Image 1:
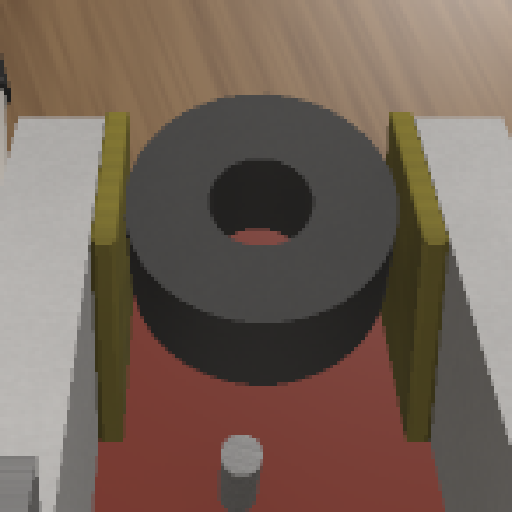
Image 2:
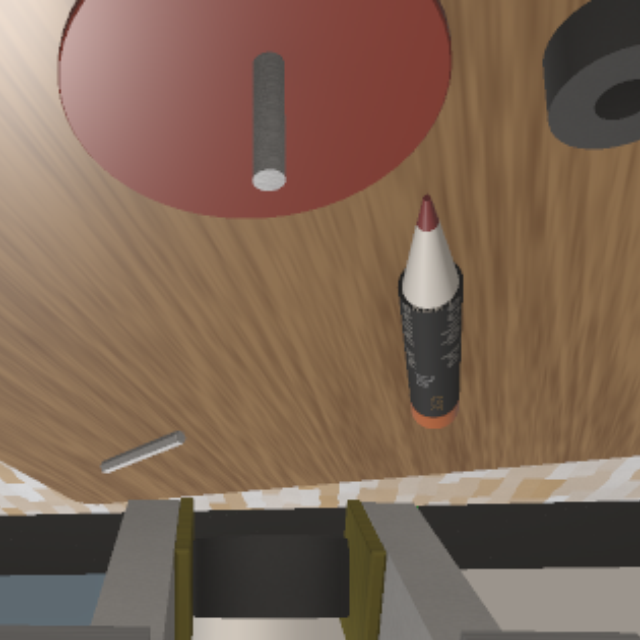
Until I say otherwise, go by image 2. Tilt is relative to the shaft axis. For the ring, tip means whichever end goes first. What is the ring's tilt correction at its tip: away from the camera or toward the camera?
The tip needs 9° away from the camera.
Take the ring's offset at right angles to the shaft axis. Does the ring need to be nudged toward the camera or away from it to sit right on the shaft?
Toward it
